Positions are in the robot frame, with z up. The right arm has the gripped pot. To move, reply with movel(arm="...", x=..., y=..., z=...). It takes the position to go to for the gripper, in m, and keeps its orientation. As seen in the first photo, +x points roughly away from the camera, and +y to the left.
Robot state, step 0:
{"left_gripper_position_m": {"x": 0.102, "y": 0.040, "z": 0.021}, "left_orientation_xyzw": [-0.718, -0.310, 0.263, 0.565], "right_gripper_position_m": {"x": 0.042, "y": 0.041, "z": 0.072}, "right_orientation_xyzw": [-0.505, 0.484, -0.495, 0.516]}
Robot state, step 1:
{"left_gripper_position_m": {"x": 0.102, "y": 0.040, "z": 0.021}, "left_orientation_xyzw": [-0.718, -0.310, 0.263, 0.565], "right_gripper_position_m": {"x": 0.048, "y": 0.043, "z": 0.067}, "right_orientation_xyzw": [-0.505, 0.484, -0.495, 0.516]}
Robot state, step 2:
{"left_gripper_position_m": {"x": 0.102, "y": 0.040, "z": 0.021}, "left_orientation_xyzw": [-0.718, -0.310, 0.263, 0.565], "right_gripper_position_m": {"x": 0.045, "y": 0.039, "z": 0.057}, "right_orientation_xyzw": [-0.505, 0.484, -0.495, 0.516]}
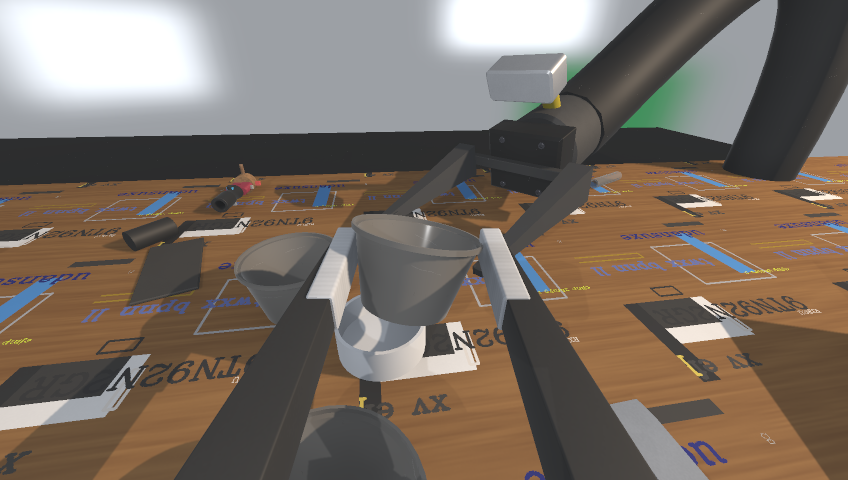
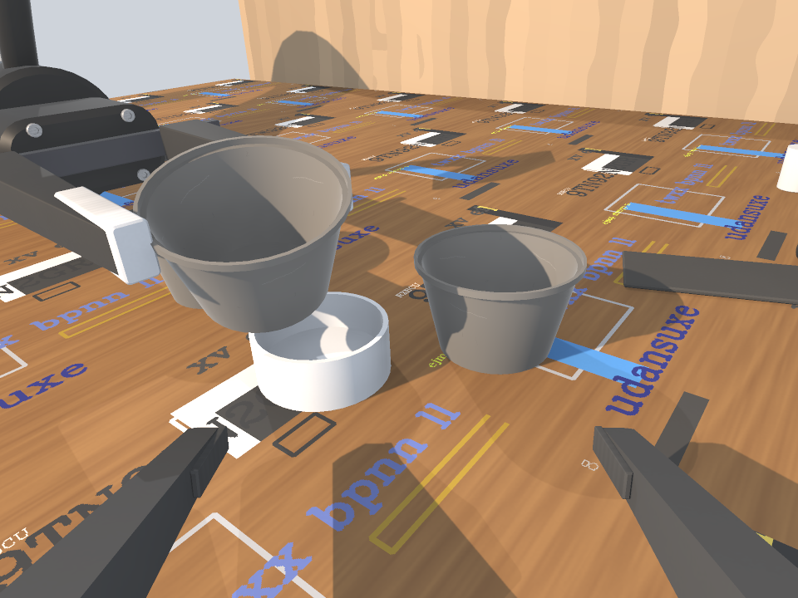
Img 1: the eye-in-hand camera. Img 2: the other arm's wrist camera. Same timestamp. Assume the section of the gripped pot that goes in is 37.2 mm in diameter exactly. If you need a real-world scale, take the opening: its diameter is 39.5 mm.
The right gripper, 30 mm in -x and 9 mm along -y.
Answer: movel(arm="right", x=0.015, y=0.030, z=0.057)
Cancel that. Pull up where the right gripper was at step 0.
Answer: {"x": 0.042, "y": 0.041, "z": 0.072}
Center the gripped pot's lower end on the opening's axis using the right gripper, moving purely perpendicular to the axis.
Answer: movel(arm="right", x=0.052, y=0.051, z=0.057)
